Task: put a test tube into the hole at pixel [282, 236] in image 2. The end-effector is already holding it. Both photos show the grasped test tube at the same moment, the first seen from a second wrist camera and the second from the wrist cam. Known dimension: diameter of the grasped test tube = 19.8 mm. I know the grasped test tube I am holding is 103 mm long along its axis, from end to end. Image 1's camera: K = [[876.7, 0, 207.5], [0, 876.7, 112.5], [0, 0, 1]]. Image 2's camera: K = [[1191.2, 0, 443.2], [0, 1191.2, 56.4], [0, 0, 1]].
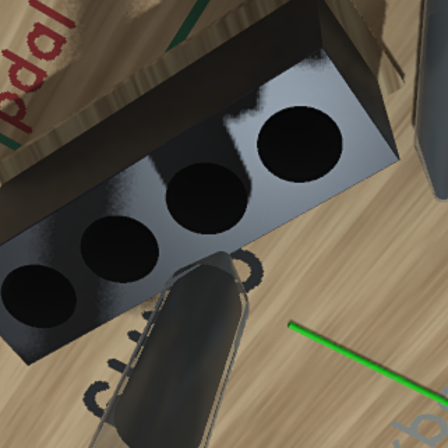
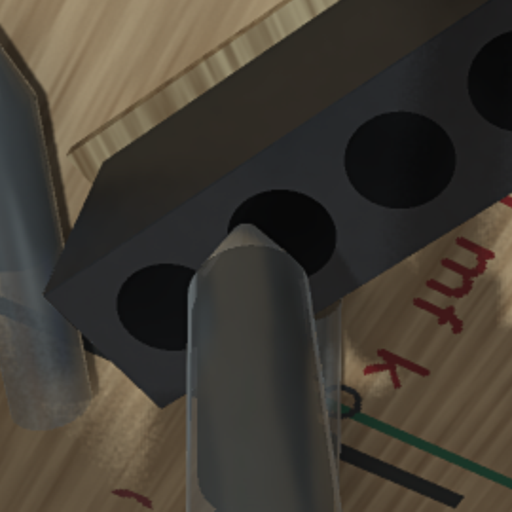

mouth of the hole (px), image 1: [206, 199]
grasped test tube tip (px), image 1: [222, 260]
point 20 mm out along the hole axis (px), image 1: [200, 242]
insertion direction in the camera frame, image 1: [0.07, -0.40, 0.91]
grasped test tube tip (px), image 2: [245, 235]
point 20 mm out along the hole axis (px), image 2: [272, 299]
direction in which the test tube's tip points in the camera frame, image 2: [-0.19, -0.42, 0.89]
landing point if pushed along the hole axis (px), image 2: [253, 196]
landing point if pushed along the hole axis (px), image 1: [225, 231]

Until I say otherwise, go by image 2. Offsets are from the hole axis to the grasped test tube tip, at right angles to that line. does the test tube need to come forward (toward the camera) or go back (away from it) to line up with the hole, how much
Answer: back, 7.8 mm

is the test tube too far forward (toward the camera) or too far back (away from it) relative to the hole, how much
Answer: too far forward, 7.8 mm

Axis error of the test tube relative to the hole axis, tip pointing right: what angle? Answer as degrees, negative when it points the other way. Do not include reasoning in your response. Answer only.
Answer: -9

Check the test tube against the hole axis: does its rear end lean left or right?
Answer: right

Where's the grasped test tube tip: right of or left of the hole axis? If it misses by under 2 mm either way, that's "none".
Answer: left

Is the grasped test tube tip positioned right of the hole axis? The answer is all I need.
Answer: no

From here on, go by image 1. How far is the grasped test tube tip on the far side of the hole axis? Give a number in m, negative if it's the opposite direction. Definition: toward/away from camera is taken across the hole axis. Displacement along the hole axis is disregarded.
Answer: 0.0085

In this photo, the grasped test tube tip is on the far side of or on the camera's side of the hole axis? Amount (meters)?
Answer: far side, 0.0085 m

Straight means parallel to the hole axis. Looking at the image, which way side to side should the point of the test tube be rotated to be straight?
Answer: Left

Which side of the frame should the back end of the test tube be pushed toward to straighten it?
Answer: Right
